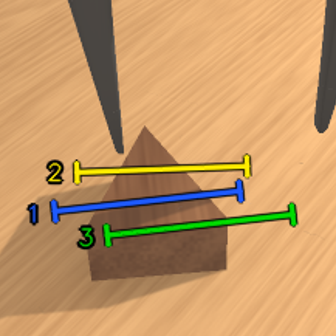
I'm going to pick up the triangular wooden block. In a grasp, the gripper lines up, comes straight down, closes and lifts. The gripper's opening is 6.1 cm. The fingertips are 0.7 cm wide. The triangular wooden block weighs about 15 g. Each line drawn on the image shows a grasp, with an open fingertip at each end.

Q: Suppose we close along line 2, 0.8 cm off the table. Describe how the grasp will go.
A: It's held firmly, and lifts cleanly.
